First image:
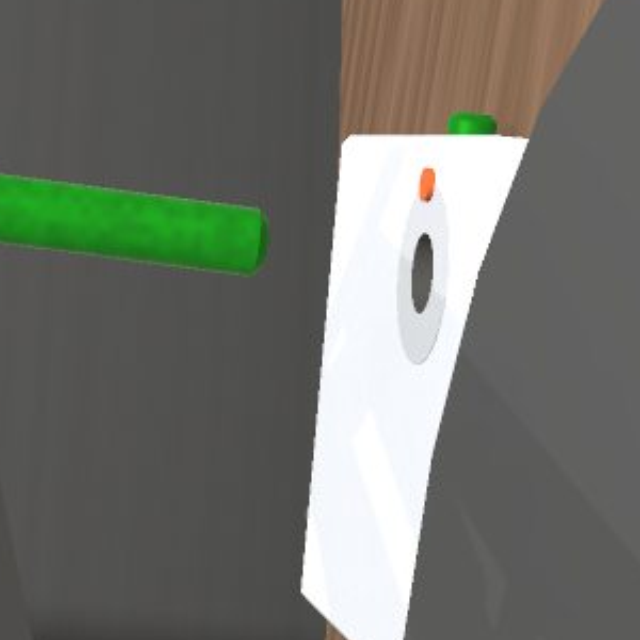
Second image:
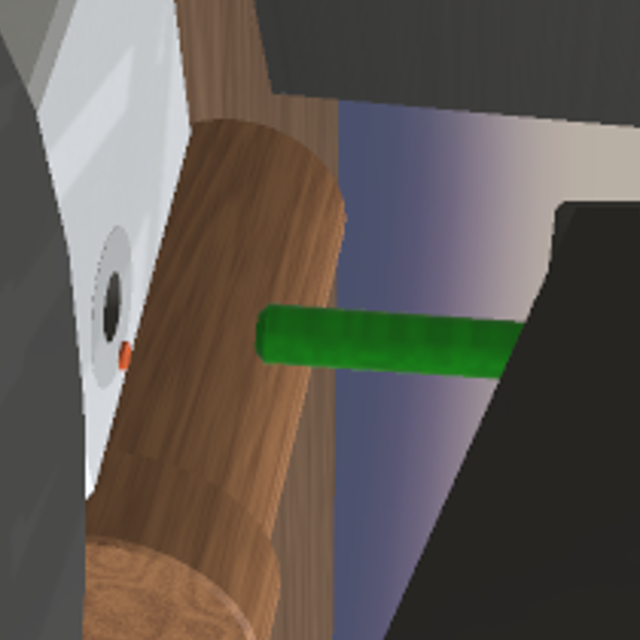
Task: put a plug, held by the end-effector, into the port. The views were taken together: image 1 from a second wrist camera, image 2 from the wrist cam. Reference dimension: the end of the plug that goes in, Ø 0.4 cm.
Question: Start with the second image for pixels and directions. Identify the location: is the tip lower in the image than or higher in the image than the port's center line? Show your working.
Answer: Tip at (257, 332), port at (111, 307)
Gap along the axis ≈ 9.5 mm
Pushed straight in, it lands at (112, 320)
Its miss has a component of 13.0 px toward the bottom of the picture
Scale that way ≈ 15.26 px/mm
Offset = 13.0 / 15.26 = 0.9 mm
=> lower
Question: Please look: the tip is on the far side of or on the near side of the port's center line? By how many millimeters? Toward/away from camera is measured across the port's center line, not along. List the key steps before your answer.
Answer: The second image: tip at (257, 332), port at (111, 307)
The first image: tip at (264, 243), port at (422, 273)
Let g be the gap along the axis, d the offset away from the second image's camera, and s the offset downward in the second image
s ≈ 0.8 mm
In the second image it looks 9.4 mm out along the axis: 0.98 g + 0.22 d = 9.4
In the first image it looks -0.8 mm across the axis (down is positive): -0.81 d - 0.58 s = -0.8
Solving: g = 9.5 mm, d = 0.4 mm
=> far side, 0.4 mm
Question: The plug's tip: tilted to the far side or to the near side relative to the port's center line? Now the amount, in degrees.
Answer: near side, 3°
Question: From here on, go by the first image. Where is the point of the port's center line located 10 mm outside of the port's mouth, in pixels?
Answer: (253, 257)
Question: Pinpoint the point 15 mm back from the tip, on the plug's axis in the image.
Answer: (8, 209)
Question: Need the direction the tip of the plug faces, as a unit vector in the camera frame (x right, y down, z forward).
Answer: [0.99, 0.13, -0.02]
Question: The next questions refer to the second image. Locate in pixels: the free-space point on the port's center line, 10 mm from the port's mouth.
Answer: (265, 320)
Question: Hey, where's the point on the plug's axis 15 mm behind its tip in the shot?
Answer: (485, 348)
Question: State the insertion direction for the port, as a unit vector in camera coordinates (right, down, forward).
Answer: [-0.99, -0.09, -0.05]
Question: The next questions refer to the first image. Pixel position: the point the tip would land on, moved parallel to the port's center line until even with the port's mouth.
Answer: (425, 259)
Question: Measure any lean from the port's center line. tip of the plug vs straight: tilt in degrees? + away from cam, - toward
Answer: -3°
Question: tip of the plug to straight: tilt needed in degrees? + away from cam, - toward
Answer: +3°
